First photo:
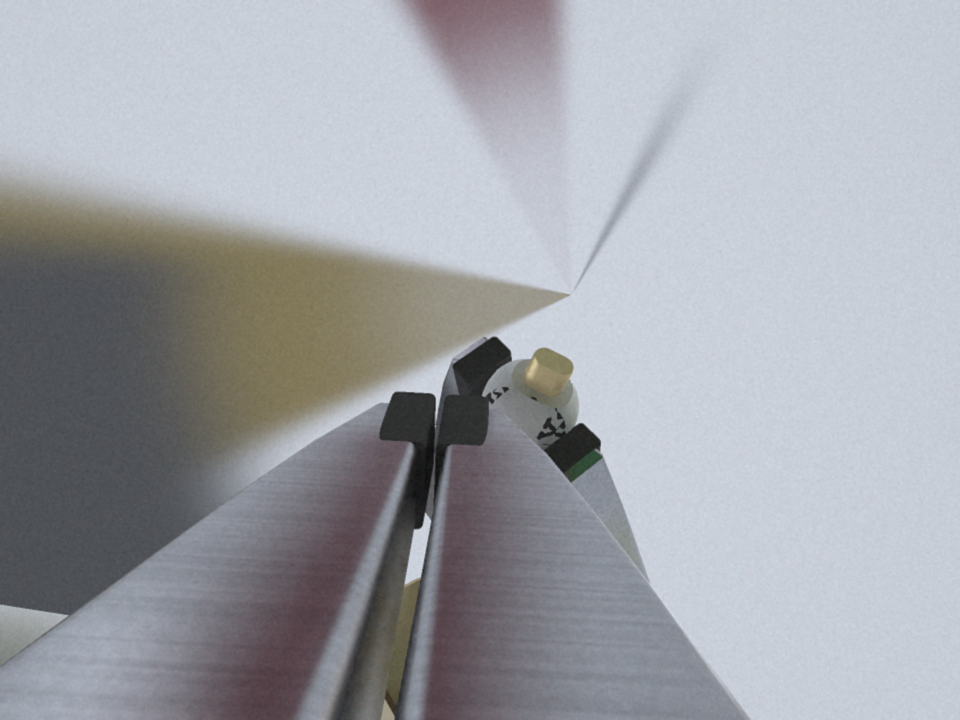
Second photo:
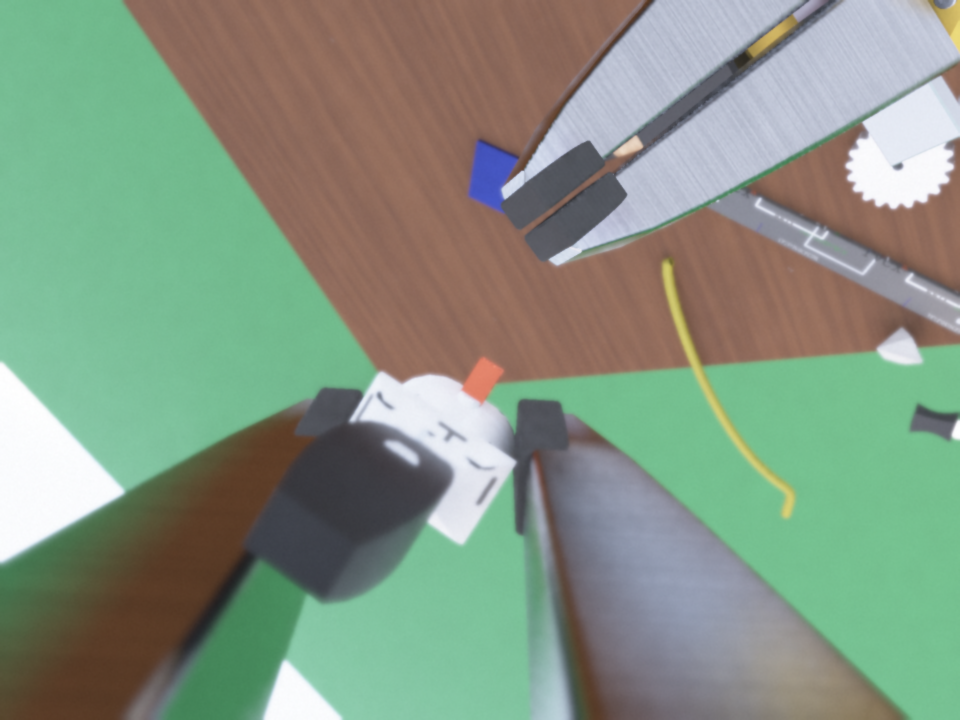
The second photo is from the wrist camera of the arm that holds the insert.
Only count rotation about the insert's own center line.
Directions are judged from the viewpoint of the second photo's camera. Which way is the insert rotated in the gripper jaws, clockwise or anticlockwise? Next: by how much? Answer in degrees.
clockwise, 29 degrees
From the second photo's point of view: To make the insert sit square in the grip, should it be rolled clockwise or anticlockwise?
anticlockwise
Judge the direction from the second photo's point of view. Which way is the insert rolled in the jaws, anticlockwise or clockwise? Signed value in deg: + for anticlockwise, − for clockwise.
-29
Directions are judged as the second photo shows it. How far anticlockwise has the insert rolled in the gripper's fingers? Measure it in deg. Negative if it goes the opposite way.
-29
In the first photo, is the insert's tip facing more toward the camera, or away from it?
toward
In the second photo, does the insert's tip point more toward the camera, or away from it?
away
